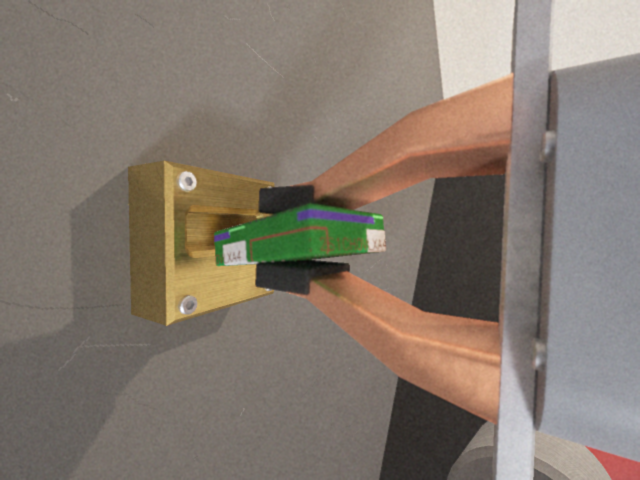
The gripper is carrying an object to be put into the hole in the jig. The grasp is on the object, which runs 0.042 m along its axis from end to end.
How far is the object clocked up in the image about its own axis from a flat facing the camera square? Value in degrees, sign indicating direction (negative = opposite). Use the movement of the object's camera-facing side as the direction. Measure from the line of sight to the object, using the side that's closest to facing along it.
+8.2
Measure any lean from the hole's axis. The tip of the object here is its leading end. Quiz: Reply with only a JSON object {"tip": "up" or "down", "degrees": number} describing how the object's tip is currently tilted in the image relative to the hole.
{"tip": "down", "degrees": 8.9}
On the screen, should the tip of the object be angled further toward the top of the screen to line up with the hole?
Yes
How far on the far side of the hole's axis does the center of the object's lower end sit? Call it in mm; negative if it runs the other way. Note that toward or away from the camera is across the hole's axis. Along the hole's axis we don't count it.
+1.0
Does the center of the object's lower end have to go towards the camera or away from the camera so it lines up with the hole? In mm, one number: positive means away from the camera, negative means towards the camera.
-1.0
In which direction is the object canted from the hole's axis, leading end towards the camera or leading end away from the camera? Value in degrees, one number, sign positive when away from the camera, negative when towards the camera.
+12.5
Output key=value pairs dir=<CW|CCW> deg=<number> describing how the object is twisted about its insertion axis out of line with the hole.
dir=CW deg=3.5
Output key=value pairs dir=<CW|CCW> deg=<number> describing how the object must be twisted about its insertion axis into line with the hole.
dir=CCW deg=3.5
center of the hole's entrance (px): (230, 231)
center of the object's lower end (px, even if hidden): (255, 248)
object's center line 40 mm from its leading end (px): (347, 231)
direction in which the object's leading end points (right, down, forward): [-0.73, 0.13, 0.67]
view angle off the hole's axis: 42.1°
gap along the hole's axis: 11.5 mm
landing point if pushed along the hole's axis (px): (231, 246)
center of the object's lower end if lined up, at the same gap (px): (253, 231)
